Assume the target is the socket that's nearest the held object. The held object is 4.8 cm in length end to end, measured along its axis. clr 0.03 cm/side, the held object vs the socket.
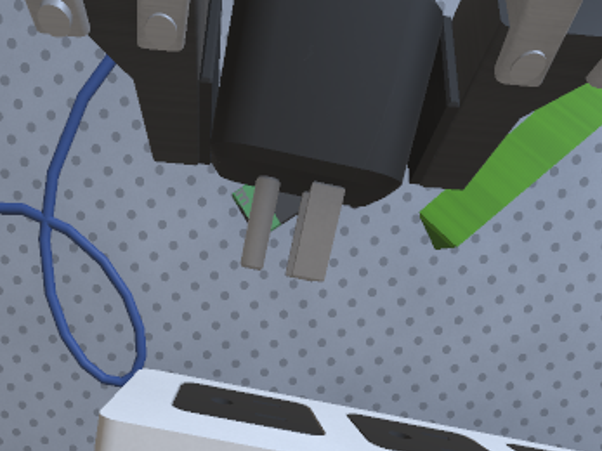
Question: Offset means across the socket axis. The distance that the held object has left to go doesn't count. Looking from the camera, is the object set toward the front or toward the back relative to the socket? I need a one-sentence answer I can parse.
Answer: It is set toward the front.
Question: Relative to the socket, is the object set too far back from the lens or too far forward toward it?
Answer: Too far forward toward the lens, 5.5 mm.
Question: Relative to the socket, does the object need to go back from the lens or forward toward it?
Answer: Back from the lens, 5.5 mm.
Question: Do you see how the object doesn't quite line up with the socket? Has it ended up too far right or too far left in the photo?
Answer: It's ended up too far right.
